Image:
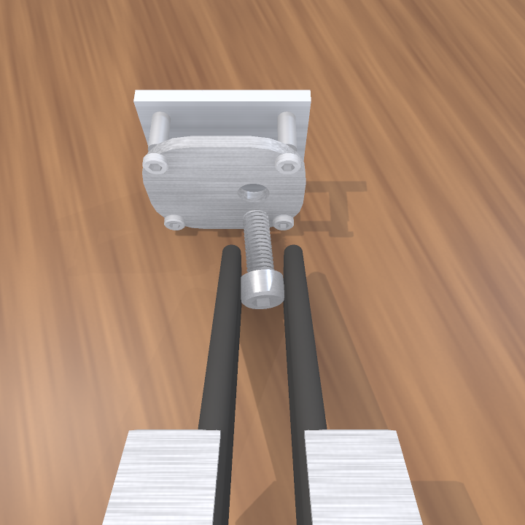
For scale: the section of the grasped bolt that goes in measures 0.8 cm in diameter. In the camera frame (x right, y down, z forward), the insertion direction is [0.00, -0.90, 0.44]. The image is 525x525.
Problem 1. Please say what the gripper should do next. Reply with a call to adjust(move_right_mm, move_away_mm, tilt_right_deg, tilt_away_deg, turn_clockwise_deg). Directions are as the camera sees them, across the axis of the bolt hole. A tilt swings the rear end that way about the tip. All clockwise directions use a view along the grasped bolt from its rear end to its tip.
adjust(-0.6, -10.2, -5, 0, 0)
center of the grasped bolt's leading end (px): [255, 216]
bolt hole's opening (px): [253, 193]
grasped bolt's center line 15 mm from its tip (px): [259, 260]
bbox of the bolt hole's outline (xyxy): [237, 183, 269, 202]
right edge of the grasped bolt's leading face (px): [267, 215]
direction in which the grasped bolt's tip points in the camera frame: [-0.09, -0.90, 0.43]
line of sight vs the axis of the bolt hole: 55.5 degrees
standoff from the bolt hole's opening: 1.4 mm
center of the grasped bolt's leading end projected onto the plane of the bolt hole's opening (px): [255, 212]
